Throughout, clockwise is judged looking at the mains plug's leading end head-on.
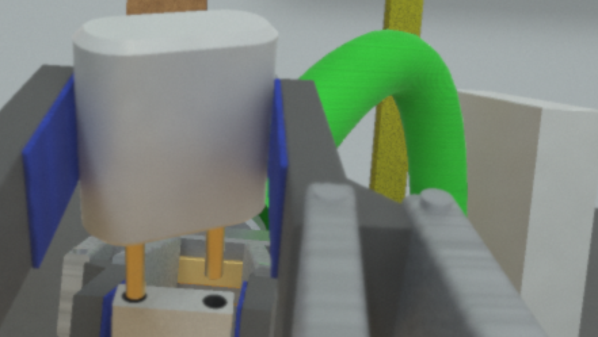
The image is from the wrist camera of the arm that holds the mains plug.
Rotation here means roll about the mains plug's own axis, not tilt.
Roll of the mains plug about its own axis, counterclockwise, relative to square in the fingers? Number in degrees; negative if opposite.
-25.4
